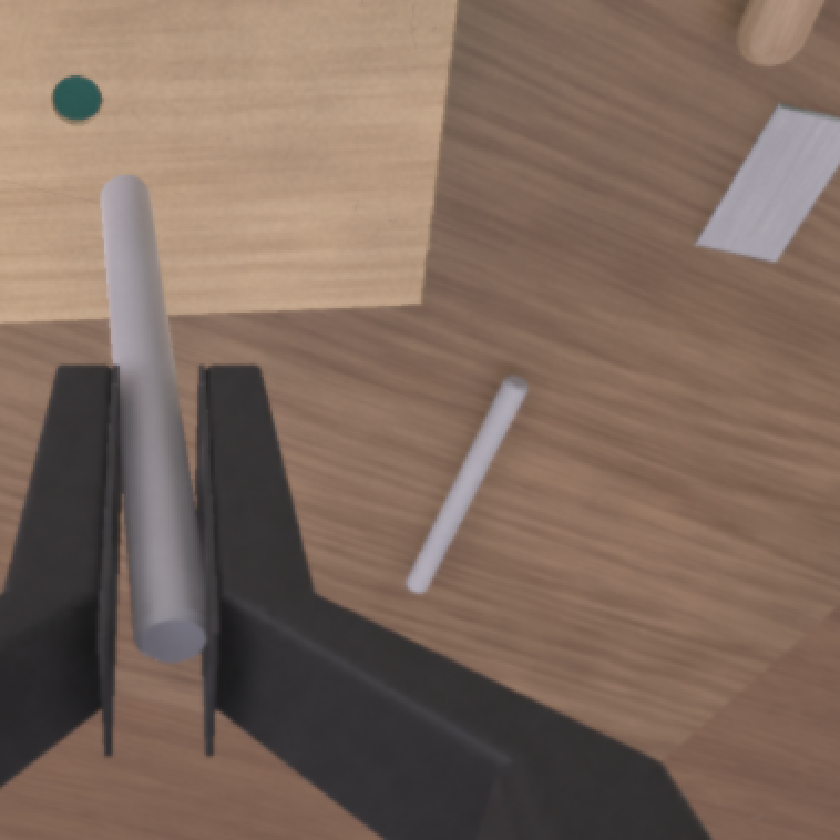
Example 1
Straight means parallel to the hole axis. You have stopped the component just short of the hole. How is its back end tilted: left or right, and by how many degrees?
Right, 3°
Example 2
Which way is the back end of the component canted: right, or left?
It's canted right.
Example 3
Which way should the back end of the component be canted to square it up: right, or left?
It should be canted left.
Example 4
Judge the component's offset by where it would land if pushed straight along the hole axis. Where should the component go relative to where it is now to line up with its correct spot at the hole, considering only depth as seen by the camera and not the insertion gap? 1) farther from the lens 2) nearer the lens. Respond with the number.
1
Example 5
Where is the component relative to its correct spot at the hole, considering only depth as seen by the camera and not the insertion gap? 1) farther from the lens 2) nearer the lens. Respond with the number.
2
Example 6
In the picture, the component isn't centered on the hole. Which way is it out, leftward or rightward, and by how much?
Rightward, 6 mm
